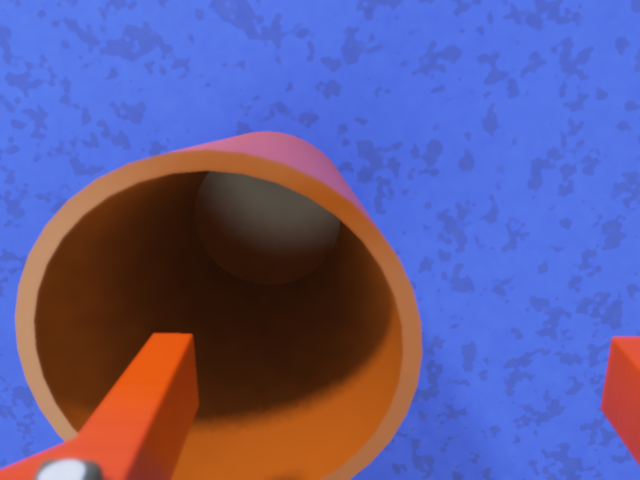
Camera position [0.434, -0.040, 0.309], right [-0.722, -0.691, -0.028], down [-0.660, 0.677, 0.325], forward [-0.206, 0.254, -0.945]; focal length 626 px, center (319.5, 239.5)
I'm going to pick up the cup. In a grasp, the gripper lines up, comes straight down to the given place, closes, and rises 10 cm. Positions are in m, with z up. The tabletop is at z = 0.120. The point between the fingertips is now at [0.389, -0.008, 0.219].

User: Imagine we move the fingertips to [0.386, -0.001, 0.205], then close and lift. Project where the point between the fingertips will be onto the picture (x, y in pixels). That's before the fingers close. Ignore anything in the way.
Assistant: [378, 369]

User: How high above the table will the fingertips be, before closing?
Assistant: 0.085 m

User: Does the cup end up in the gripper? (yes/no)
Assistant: yes

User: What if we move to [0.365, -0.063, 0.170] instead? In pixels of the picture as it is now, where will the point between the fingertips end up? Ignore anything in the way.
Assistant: [633, 175]

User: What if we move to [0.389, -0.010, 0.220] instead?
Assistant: [409, 371]

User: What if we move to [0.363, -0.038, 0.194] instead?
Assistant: [590, 297]

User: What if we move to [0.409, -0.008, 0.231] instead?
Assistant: [308, 332]
